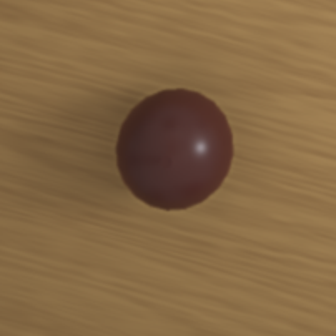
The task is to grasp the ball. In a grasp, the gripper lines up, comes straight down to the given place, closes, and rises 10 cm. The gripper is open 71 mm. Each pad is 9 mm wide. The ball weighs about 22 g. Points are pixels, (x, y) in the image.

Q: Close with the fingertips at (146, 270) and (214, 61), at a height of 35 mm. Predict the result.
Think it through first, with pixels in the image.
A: Way in: clear.
The fingers overlap it by 6 mm from their tips.
They meet a corner or a slope.
That's too steep for friction to hold.
Answer: It slips out of the fingers as they lift.
